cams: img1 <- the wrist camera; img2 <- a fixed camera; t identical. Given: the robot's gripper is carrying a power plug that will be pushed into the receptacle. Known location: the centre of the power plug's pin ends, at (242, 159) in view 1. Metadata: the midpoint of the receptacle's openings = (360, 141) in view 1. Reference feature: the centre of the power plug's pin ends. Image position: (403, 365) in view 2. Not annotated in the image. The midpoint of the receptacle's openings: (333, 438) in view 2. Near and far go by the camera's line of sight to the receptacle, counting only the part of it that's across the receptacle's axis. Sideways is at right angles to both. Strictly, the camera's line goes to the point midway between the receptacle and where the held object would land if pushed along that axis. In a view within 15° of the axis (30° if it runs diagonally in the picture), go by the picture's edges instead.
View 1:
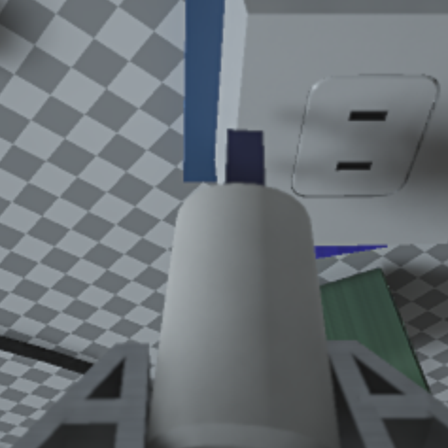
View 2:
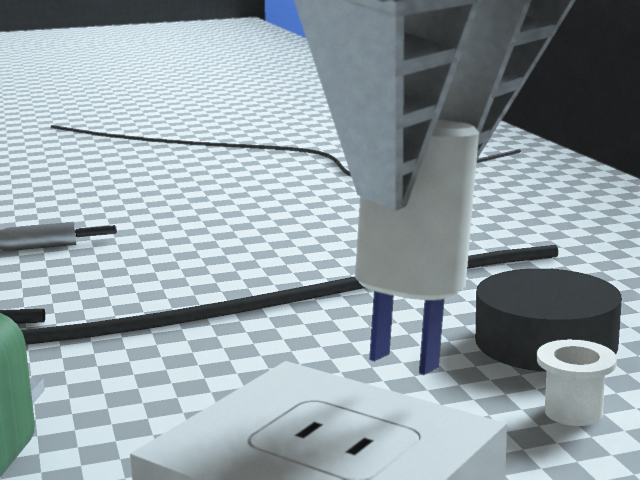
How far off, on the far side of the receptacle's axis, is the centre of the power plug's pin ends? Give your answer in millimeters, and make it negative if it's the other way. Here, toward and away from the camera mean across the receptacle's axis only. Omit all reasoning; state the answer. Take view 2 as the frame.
19.5
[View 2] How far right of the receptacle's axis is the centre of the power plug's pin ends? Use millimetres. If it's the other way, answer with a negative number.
15.1
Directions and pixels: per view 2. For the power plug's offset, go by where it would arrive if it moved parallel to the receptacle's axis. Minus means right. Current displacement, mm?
-15.1 mm
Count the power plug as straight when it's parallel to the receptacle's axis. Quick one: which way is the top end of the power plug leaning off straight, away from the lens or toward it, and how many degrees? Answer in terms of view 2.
Away from the lens, 6°
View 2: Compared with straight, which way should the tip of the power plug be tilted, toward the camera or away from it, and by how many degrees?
Away from the camera, 6°
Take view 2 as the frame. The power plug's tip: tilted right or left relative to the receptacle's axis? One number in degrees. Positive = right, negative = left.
-4
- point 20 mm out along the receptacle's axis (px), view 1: (394, 216)
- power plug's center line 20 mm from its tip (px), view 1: (241, 243)
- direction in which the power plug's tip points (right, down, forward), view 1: [0.09, -0.62, 0.78]
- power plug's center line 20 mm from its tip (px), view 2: (410, 277)
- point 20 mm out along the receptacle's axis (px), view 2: (331, 349)
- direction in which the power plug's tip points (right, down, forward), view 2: [-0.05, 0.98, 0.21]
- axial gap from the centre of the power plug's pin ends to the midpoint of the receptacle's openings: 7.3 mm
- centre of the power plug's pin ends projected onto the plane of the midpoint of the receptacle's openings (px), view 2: (403, 395)
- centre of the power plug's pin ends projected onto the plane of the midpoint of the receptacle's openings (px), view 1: (237, 134)
